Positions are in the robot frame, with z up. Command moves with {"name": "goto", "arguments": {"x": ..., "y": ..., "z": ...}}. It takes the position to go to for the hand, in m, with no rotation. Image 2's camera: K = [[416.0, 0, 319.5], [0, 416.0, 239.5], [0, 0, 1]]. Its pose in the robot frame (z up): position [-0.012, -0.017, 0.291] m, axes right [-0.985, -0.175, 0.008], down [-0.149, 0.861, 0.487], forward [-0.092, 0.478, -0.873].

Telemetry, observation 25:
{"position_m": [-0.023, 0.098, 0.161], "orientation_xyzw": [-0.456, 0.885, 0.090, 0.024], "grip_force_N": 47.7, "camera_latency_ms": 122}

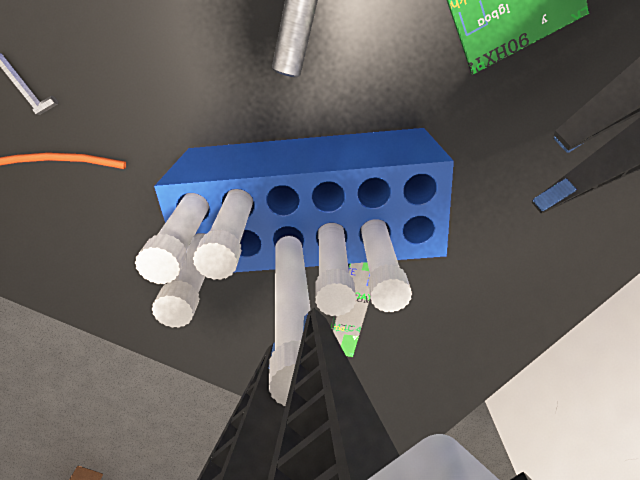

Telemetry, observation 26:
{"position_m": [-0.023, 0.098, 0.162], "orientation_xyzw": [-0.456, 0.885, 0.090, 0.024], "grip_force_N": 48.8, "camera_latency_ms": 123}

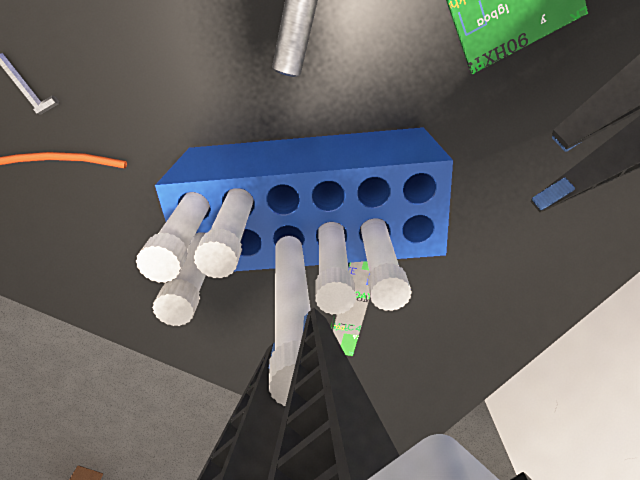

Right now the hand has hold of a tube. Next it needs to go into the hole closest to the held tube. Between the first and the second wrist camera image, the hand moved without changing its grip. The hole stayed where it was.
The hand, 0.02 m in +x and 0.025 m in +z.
{"name": "goto", "arguments": {"x": -0.003, "y": 0.098, "z": 0.187}}
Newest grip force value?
48.8 N
